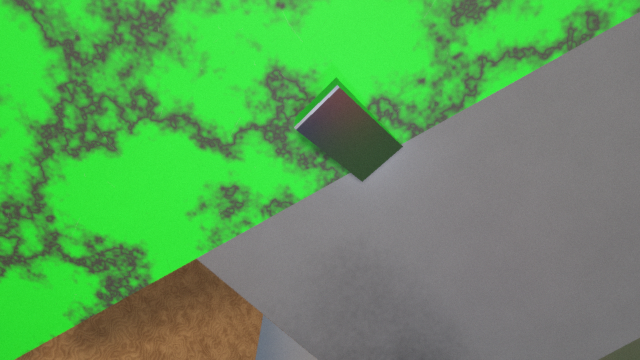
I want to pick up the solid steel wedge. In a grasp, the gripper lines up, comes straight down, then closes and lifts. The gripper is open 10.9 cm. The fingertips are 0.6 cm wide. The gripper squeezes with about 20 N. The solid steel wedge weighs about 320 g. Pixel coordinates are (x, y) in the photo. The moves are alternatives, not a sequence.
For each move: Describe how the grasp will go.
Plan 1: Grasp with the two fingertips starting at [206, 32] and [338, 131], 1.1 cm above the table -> A finger hits the solid steel wedge on the way in.
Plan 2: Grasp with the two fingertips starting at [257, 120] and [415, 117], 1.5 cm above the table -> It slips out of the fingers as they lift.
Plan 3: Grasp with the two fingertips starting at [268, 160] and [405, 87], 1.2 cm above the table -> It's held firmly, and lifts cleanly.
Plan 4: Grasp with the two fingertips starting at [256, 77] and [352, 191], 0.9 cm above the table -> It slips out as the fingers close.
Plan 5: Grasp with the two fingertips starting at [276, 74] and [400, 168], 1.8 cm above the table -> It slips out of the fingers as they lift.
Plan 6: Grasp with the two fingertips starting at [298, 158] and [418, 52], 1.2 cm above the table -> It's held firmly, and lifts cleanly.
